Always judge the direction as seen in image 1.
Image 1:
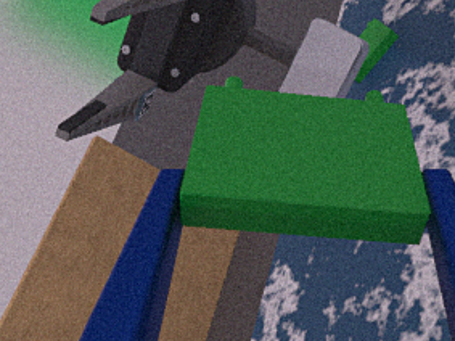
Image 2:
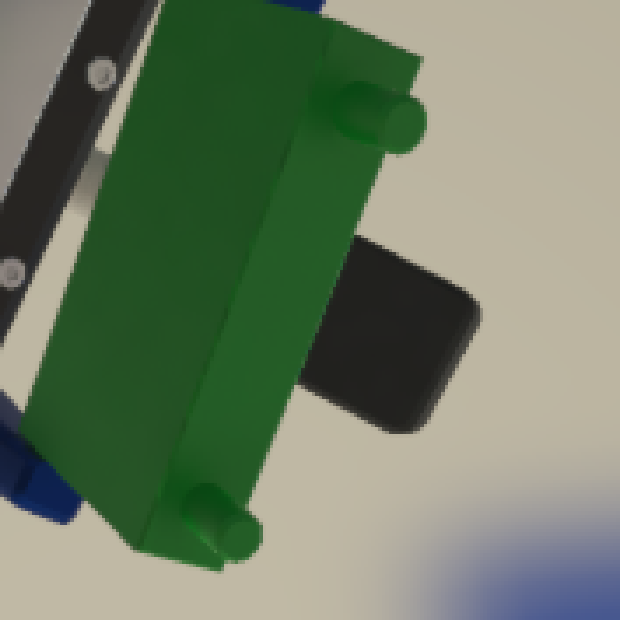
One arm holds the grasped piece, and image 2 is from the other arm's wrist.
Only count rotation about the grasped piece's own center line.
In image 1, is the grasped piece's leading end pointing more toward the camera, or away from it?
Away
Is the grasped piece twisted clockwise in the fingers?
Yes
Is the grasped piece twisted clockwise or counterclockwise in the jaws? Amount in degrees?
Clockwise, 7°
